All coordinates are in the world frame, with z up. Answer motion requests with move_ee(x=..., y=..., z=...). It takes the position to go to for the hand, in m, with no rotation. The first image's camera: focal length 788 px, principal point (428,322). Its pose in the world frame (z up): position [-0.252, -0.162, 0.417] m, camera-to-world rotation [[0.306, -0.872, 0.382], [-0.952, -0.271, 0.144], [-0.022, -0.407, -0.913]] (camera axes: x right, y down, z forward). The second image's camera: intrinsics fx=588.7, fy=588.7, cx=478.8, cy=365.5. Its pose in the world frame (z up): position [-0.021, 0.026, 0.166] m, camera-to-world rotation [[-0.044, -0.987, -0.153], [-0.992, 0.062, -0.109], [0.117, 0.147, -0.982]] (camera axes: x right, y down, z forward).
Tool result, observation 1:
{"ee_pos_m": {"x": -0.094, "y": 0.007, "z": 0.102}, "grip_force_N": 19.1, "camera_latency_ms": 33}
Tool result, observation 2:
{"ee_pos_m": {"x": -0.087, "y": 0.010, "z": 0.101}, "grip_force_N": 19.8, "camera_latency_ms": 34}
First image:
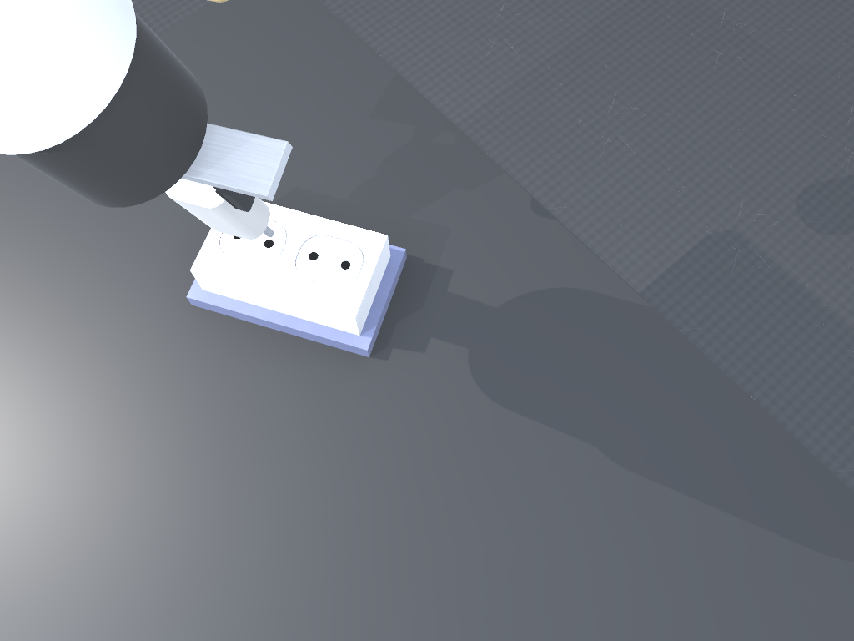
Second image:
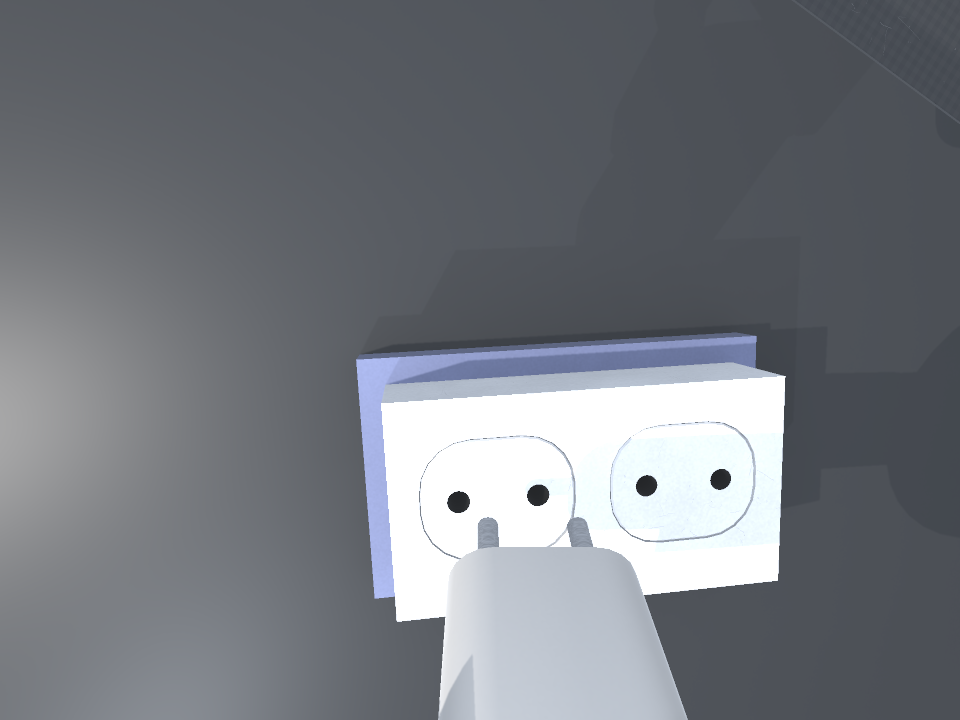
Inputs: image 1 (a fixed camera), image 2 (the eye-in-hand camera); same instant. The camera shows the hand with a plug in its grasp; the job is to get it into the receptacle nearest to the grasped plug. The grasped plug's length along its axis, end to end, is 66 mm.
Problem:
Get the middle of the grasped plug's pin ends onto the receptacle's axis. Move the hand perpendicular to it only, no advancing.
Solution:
move_ee(x=-0.086, y=0.015, z=0.101)
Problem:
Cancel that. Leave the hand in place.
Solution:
move_ee(x=-0.087, y=0.010, z=0.101)
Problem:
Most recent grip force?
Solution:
19.8 N
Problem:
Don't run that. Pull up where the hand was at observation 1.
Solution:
{"x": -0.094, "y": 0.007, "z": 0.102}
